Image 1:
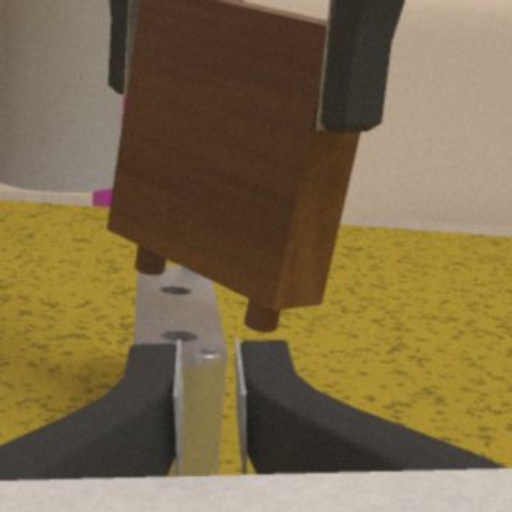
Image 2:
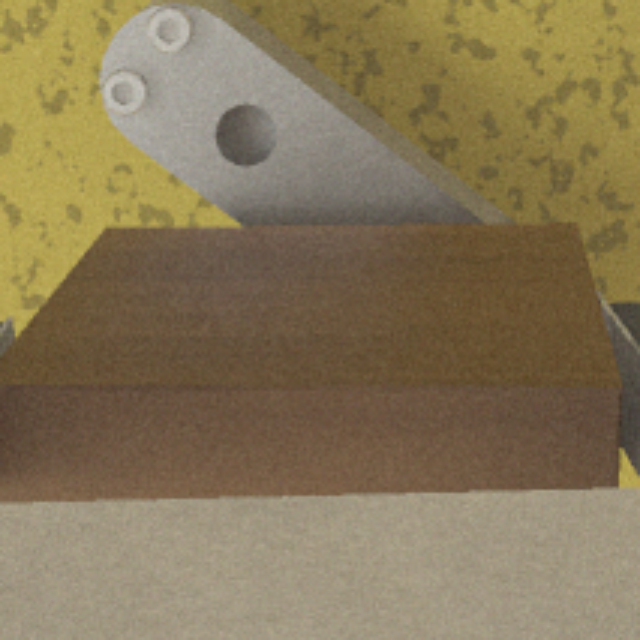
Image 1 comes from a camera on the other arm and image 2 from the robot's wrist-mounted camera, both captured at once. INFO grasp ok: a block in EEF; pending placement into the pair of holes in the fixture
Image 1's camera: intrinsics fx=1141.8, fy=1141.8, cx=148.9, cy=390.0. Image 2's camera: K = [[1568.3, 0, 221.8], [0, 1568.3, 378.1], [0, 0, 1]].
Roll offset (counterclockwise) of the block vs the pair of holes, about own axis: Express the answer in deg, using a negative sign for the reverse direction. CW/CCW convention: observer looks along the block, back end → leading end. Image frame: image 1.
+39
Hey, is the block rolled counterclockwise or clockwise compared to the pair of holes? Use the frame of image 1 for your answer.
counterclockwise
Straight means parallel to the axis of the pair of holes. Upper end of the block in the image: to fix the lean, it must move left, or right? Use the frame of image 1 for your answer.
left
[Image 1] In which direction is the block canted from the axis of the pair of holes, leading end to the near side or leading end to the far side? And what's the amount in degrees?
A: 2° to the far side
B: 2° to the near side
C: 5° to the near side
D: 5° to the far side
A
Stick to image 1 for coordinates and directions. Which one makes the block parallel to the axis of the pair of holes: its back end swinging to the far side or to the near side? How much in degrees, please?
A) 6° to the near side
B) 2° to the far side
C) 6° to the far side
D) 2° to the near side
B
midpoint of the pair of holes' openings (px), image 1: (177, 311)
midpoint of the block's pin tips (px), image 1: (201, 298)
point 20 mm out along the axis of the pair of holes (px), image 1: (183, 232)
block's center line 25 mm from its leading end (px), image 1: (220, 199)
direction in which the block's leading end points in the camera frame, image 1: [-0.16, 0.91, 0.37]
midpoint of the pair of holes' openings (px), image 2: (365, 226)
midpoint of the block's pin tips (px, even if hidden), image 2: (342, 265)
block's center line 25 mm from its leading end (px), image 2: (328, 322)
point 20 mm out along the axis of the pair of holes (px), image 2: (372, 259)
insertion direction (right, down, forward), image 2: [0.04, -0.30, 0.95]
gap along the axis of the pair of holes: 3.8 mm
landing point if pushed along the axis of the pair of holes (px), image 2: (341, 259)
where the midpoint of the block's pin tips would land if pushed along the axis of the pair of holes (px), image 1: (200, 312)
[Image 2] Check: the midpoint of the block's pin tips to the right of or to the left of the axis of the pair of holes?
left
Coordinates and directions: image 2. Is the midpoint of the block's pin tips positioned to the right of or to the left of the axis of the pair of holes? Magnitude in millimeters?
3.3 mm left
